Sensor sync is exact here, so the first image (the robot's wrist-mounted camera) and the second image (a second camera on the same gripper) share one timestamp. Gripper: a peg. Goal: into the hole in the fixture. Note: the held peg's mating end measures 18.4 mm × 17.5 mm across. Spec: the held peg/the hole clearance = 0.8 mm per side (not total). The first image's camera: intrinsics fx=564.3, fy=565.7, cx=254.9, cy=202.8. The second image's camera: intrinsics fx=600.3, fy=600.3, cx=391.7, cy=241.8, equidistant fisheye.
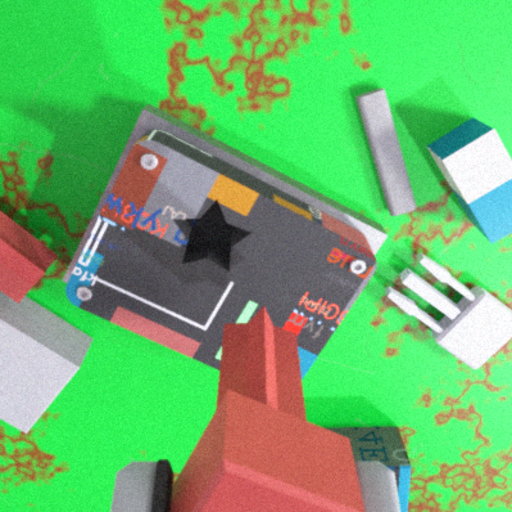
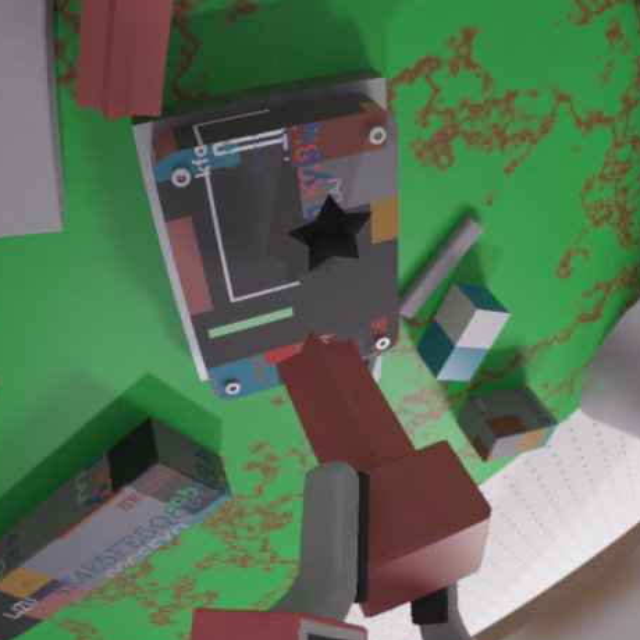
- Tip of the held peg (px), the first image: (258,338)
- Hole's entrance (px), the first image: (210,237)
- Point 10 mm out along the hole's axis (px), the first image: (207,253)
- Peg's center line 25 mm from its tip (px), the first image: (259,405)
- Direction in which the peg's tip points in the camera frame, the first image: [0.00, -0.34, 0.94]
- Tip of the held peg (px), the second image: (315,360)
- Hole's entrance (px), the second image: (331,234)
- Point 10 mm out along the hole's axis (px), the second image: (346,257)
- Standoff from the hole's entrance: 17 mm
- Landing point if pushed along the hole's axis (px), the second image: (293,315)
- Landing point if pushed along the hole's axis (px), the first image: (258,303)
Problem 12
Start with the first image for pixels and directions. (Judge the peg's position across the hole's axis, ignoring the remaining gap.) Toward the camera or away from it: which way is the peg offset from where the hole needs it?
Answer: Away
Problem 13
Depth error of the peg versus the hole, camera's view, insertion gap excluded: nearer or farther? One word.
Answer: farther
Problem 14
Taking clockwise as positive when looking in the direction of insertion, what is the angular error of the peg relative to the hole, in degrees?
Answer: -2°
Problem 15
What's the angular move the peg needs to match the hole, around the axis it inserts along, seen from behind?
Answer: 2 degrees clockwise
